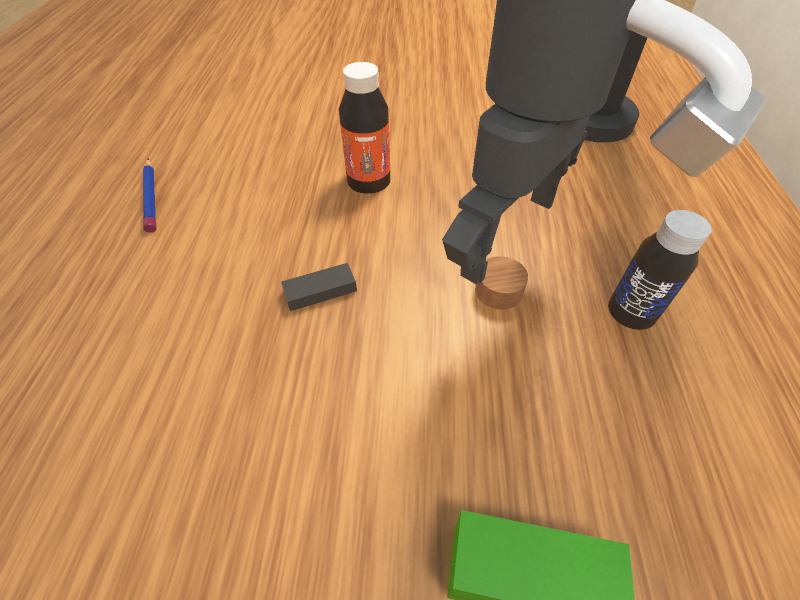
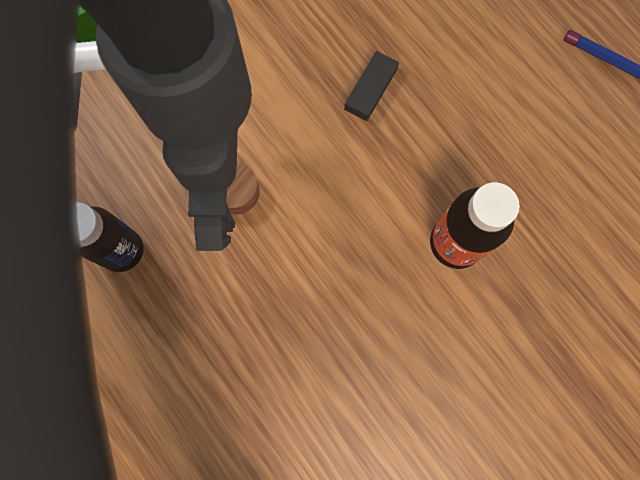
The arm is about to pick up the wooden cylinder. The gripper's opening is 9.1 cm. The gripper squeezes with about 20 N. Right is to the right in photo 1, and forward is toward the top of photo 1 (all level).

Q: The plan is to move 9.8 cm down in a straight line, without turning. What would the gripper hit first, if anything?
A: The table
